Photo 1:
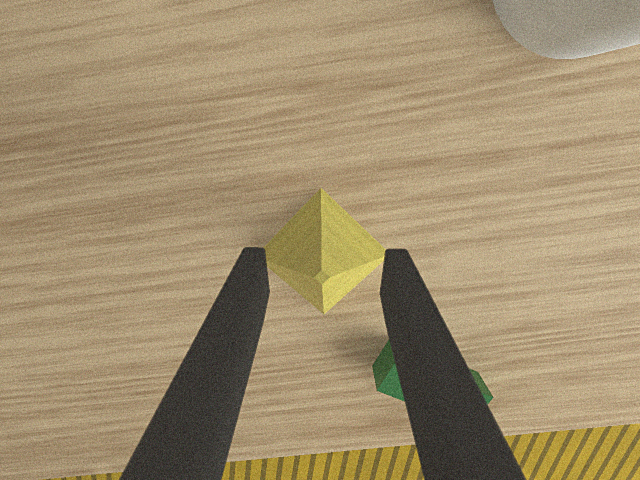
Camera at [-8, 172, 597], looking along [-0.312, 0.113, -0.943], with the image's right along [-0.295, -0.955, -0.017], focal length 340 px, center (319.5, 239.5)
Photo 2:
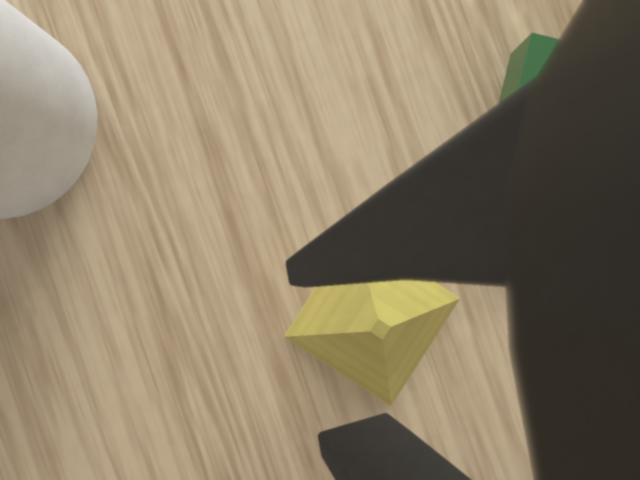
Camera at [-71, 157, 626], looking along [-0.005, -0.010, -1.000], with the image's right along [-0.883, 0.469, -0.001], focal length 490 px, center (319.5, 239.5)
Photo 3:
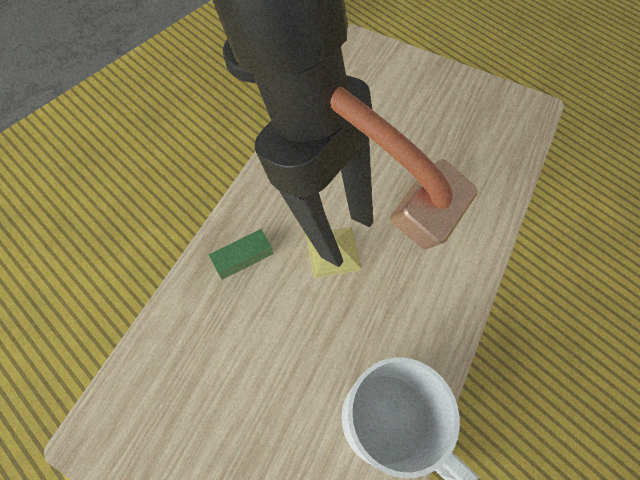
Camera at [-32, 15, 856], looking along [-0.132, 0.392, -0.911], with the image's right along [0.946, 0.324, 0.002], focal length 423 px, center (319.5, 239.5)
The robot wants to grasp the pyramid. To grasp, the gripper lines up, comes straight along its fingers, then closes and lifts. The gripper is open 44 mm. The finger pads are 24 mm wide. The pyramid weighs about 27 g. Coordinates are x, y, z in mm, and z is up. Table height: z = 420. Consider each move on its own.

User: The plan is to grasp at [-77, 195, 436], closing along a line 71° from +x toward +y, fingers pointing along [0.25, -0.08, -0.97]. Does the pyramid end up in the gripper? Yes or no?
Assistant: No

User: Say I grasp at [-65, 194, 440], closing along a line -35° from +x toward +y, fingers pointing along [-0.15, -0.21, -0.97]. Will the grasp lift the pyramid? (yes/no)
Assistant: no
